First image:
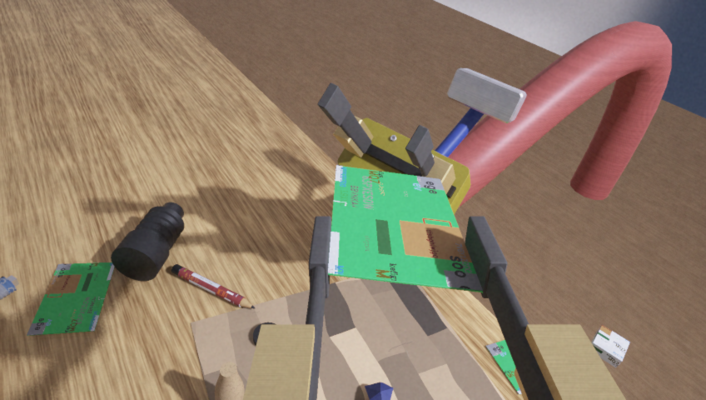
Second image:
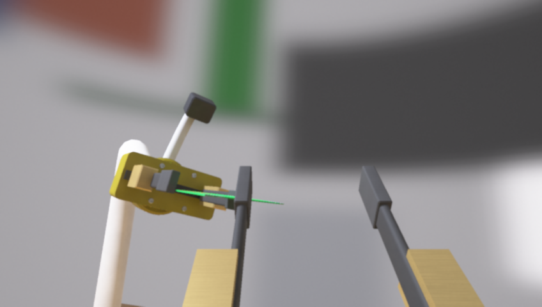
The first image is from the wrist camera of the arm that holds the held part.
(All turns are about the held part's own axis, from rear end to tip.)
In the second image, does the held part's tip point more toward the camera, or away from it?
toward

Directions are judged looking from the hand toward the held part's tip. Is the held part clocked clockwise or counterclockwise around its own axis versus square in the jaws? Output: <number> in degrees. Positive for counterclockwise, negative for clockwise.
-8

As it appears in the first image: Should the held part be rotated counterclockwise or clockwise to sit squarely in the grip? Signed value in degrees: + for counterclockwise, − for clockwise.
8
